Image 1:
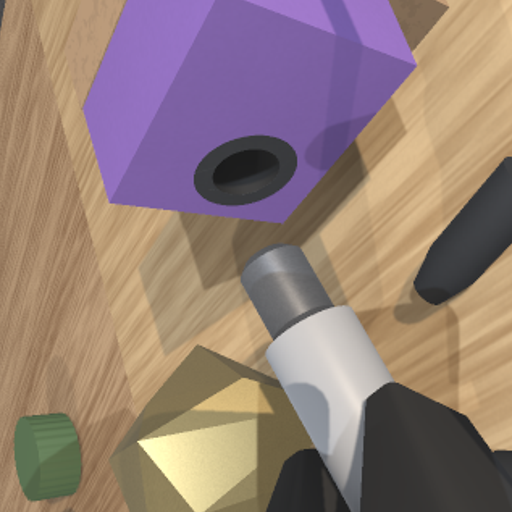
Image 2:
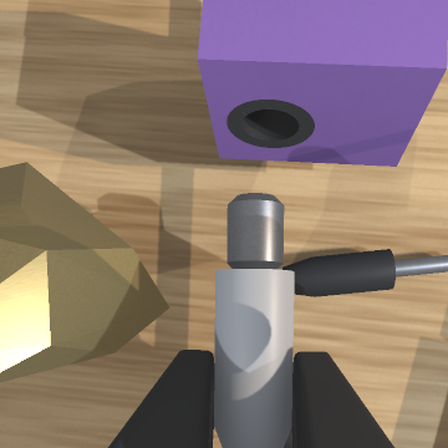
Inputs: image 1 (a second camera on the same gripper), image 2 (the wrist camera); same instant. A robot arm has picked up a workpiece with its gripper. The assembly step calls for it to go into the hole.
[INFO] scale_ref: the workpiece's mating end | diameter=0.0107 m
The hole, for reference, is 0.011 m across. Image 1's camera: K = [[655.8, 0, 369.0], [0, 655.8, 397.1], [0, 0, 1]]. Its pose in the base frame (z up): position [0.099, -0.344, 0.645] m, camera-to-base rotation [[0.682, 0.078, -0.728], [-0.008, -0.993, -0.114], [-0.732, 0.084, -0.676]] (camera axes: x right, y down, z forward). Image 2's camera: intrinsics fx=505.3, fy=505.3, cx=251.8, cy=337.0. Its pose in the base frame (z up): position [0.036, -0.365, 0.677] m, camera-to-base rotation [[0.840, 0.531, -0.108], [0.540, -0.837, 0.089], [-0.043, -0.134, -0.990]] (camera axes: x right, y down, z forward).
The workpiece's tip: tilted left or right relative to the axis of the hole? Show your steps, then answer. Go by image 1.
Tip at (266, 257)
20 mm back along its center line: (328, 366)
If it were straight, that would be at (306, 373)
The difference has a component of 23.2 px right
At about 6.68 px/mm, that's 23.2 / 6.68 = 3.5 mm
Its back end leans asin(3.5 / 20) = 10° that way, so its tip points left
Answer: left
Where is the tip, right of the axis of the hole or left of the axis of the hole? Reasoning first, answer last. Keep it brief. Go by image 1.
Tip at (266, 257), hole at (246, 172)
Gap along the axis ≈ 14.8 mm
Pushed straight in, it lands at (239, 179)
Its miss has a component of 8.6 px left
Scale that way ≈ 6.23 px/mm
Offset = 8.6 / 6.23 = 1.4 mm
Answer: left
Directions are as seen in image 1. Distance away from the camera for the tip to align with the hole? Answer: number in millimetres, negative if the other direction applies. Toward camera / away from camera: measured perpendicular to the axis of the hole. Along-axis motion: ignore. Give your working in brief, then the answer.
Image 1: tip at (266, 257), hole at (246, 172)
Image 2: tip at (255, 197), hole at (270, 125)
Let g be the gap along the axis, d the offset away from image 1's camera, and s the offset to the right in image 1
s ≈ -1.4 mm
In image 1 it looks 12.7 mm out along the axis: 0.82 g + 0.58 d = 12.7
In image 2 it looks -1.8 mm across the axis (right is positive): -0.73 d + 0.68 s = -1.8
Solving: g = 14.7 mm, d = 1.2 mm
Answer: -1.2
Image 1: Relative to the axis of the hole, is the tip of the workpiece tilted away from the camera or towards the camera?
towards
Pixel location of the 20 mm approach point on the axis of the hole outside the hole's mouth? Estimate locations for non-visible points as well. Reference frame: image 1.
(284, 280)
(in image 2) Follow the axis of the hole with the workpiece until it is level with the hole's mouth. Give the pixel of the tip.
(261, 124)
